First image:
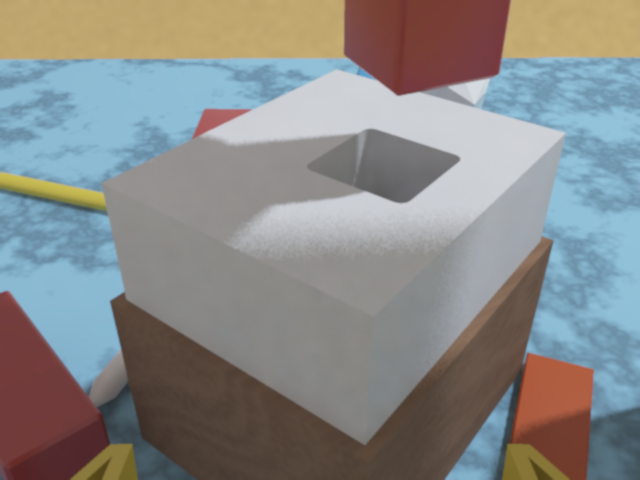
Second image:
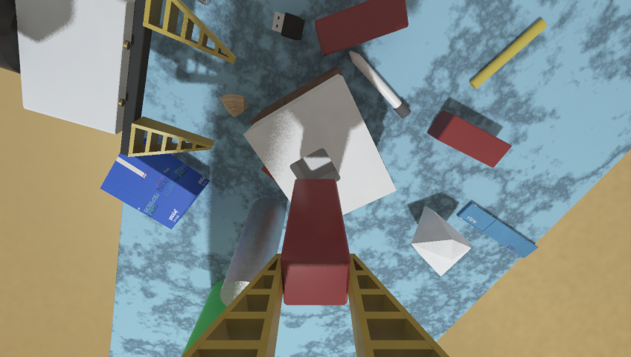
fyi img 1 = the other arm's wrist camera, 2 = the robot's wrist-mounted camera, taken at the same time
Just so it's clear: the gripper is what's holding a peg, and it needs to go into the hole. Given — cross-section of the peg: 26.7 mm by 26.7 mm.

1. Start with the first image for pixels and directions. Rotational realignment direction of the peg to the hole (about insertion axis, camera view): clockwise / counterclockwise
counterclockwise
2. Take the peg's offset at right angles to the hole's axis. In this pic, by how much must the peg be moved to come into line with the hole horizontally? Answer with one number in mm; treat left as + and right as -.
+6.2 mm
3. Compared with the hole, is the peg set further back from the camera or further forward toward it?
Further back
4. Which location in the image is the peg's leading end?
[418, 67]
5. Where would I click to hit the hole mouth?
[384, 162]
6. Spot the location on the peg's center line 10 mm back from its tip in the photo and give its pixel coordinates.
[422, 23]
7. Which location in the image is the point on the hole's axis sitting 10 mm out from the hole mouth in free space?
[387, 125]
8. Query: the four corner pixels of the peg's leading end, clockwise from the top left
[347, 58], [436, 43], [494, 77], [397, 96]
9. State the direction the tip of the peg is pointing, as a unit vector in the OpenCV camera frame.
[0.01, 0.81, 0.58]
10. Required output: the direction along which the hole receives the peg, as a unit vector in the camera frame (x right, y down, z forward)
[0.00, 0.82, 0.57]
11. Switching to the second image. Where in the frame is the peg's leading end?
[315, 196]
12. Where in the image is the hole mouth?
[315, 172]
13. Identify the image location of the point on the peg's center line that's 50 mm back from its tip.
[315, 247]
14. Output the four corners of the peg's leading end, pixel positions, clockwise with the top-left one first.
[296, 179], [334, 179], [333, 212], [297, 212]
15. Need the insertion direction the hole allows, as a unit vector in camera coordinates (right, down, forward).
[-0.01, -0.43, 0.90]
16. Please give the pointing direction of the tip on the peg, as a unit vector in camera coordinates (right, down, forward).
[0.00, -0.42, 0.91]
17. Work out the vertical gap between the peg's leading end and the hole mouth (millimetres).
23.1 mm
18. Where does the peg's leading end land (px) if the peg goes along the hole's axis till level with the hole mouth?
[315, 181]
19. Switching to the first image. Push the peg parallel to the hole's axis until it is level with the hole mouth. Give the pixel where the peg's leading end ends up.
[410, 157]
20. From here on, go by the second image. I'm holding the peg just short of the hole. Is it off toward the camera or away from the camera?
It's off away from the camera.
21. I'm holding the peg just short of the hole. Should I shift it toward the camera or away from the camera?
I should shift it toward the camera.
